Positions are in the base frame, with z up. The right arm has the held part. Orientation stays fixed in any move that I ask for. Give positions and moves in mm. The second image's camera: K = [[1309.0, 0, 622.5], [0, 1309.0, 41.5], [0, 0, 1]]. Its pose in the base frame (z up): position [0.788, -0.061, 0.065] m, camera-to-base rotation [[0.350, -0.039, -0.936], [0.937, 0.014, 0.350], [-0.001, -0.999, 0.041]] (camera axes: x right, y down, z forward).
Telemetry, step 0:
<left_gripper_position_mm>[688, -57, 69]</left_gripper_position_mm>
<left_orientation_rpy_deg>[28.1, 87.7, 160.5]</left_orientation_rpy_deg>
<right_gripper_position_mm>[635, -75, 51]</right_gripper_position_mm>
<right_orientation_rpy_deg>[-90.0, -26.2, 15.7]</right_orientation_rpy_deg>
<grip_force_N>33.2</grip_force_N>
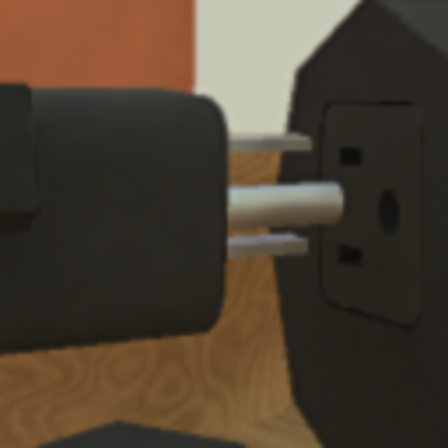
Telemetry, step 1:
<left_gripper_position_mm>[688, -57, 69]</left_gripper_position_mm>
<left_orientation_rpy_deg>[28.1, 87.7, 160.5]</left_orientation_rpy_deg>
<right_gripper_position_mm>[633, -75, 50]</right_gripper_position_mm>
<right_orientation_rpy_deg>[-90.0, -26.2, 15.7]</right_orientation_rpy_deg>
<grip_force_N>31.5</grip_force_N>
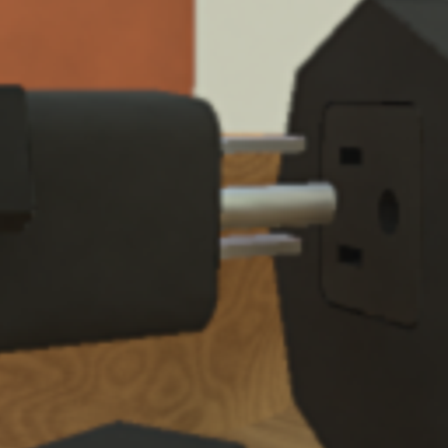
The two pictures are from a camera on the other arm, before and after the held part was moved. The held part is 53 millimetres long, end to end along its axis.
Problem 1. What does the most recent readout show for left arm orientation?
[28.1, 87.7, 160.5]
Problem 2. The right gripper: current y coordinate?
-75
